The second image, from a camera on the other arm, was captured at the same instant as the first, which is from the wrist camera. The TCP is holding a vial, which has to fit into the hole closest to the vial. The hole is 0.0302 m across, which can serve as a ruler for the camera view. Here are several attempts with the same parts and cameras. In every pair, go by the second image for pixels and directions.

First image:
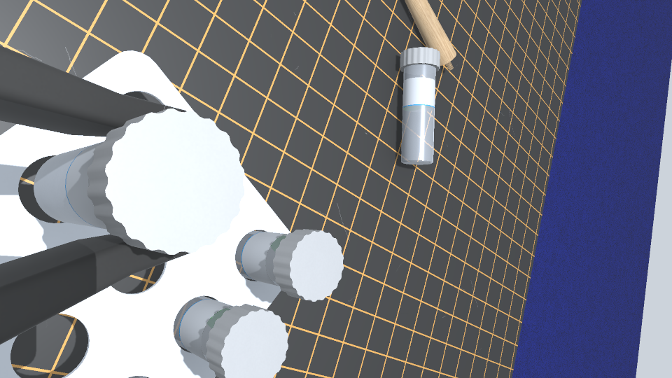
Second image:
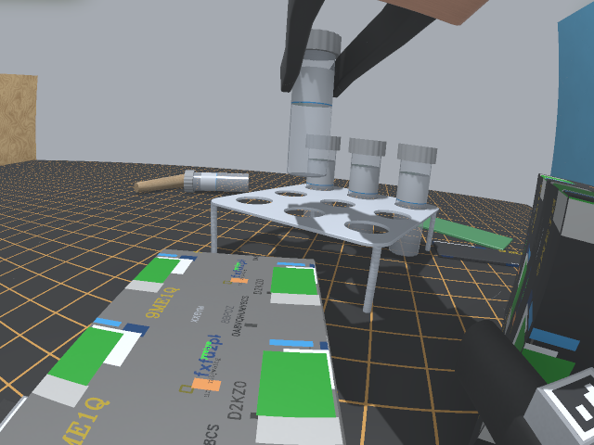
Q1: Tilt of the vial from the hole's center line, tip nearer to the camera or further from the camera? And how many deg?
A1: 0°
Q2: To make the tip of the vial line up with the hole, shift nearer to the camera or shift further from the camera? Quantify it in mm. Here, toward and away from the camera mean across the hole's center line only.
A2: 0.0 mm
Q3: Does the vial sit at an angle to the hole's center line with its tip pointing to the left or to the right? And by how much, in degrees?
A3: 0°

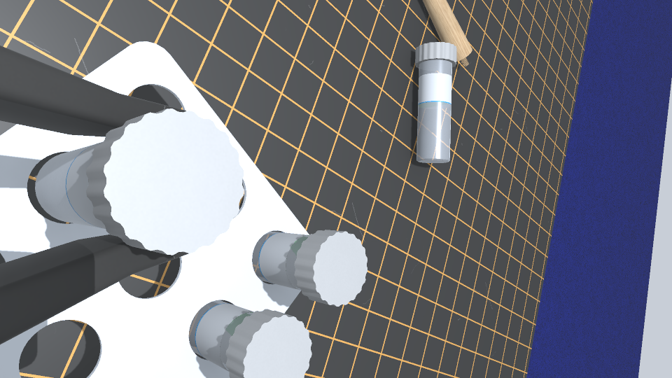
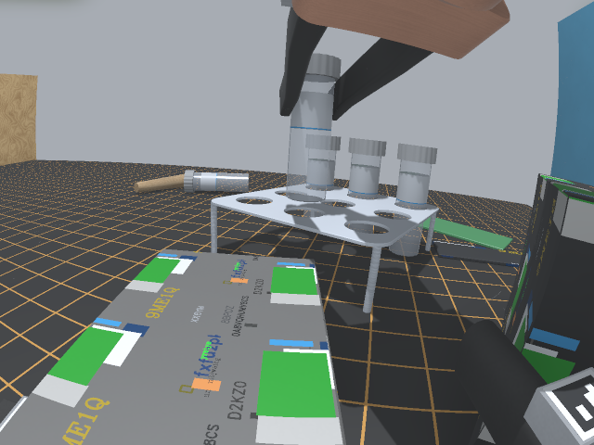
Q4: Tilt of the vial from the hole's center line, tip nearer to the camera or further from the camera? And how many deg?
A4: 0°
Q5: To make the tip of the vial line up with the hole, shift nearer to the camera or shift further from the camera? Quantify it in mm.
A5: 0.0 mm
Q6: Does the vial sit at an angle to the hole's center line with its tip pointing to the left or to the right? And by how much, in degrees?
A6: 0°

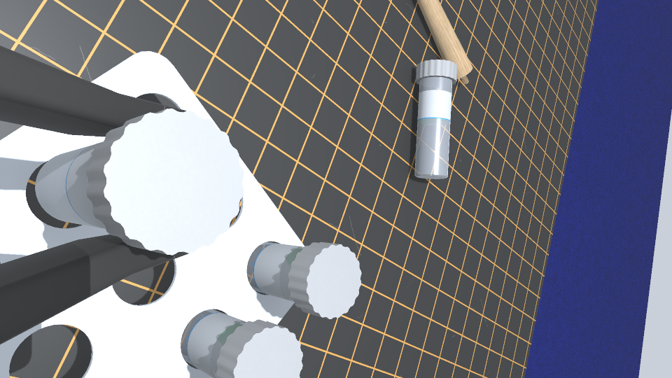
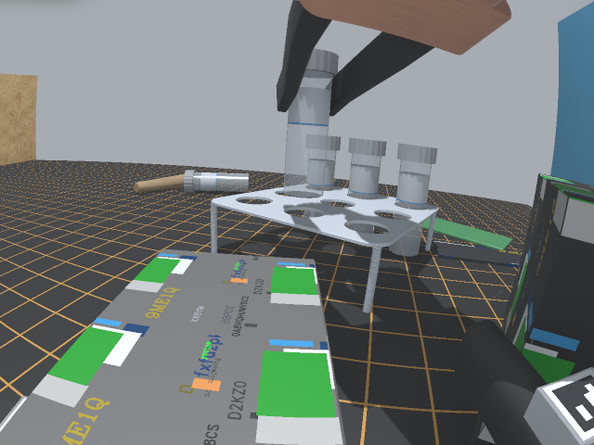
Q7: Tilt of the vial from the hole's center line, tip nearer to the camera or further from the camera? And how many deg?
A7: 0°
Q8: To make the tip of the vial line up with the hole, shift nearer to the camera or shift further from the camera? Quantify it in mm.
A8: 0.5 mm further
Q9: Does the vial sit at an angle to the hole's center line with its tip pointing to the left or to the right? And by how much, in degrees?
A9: 0°

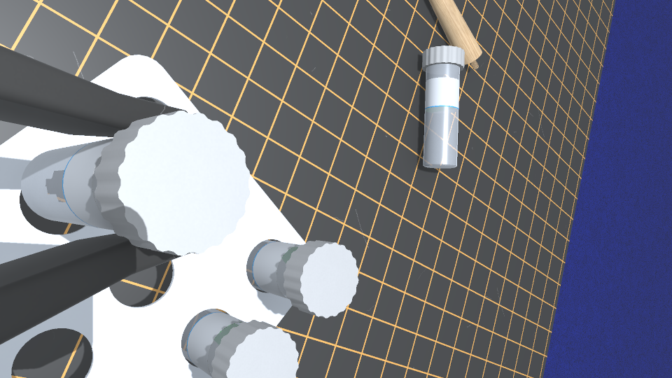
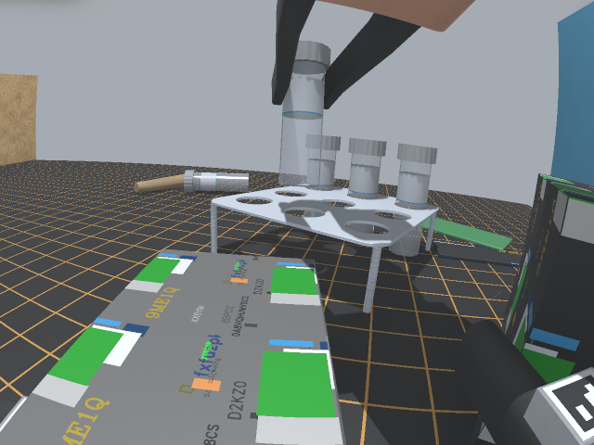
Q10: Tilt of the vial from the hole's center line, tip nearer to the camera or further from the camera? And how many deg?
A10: 7° nearer
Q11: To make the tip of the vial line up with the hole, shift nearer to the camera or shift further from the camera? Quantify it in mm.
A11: 3.9 mm further
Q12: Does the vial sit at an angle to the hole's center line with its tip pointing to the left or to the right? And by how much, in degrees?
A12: 1° right
